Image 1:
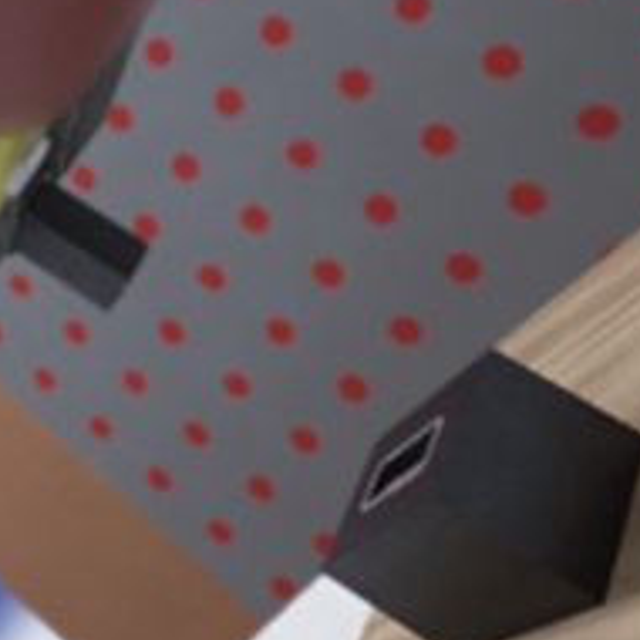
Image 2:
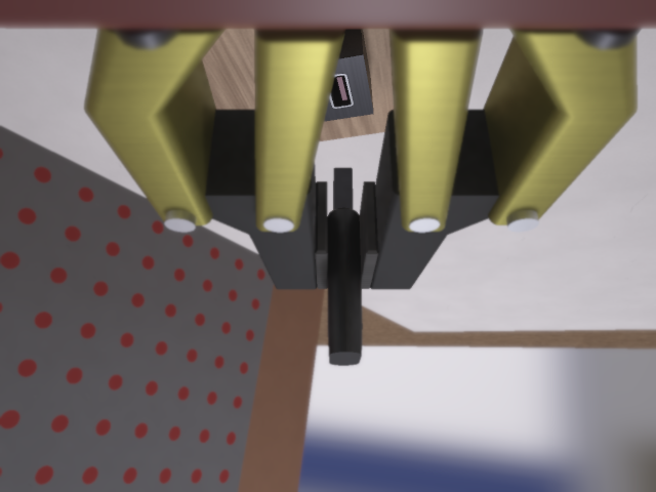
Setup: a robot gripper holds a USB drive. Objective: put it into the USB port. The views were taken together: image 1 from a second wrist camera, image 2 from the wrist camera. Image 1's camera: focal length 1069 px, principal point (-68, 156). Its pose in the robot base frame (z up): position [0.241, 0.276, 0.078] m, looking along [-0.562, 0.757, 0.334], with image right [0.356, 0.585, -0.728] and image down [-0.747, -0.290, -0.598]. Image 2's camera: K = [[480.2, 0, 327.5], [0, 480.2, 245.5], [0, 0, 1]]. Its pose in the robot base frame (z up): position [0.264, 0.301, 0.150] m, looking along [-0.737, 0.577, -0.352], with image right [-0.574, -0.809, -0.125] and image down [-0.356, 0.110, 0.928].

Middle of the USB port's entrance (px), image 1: (400, 465)
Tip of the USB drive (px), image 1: (129, 281)
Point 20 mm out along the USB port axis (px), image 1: (213, 352)
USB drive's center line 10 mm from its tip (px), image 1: (46, 226)
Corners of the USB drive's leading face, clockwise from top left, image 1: (152, 244), (131, 282), (108, 315), (127, 280)
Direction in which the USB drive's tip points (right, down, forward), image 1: [0.81, 0.54, -0.24]
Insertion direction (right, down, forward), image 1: [0.83, 0.50, -0.25]
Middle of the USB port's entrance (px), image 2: (339, 91)
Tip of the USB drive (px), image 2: (342, 180)
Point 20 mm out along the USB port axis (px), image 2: (342, 151)
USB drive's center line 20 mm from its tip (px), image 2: (343, 253)
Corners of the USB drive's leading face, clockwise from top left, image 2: (333, 167), (352, 167), (350, 192), (333, 192)
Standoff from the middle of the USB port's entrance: 30.6 mm
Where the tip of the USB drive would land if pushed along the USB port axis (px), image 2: (337, 83)
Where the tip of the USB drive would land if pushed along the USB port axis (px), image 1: (416, 454)
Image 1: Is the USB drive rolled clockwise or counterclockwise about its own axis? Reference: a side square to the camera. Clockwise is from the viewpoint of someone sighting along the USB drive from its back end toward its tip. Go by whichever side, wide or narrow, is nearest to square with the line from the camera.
Counterclockwise
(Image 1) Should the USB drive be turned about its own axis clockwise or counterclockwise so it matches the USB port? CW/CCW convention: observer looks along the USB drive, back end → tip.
Counterclockwise
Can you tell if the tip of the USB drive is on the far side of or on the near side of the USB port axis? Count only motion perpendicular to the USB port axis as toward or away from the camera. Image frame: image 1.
Near side
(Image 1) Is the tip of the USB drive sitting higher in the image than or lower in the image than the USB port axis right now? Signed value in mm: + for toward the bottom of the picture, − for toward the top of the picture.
-1.7
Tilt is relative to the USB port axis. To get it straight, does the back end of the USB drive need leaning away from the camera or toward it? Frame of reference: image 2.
Away from the camera
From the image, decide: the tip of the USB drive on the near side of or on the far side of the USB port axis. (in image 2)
Near side
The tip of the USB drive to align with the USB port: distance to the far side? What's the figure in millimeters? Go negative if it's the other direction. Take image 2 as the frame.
3.3
